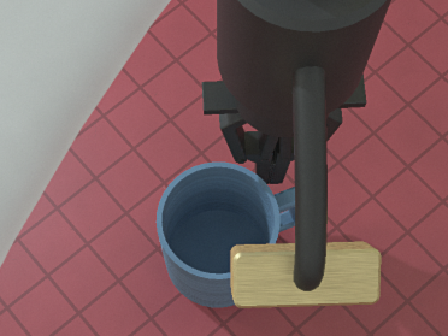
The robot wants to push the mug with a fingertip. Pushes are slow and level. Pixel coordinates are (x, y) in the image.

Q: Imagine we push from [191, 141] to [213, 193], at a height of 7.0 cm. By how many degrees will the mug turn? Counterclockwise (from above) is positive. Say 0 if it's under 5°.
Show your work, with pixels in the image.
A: In the image, it goes mostly down.
The center of mass is at [225, 239]. Projected to the push's height, it's at [226, 223].
The push's line passes through the center of mass.
Pushing down, through the center of mass, slides it with almost no turn.
Answer: 0
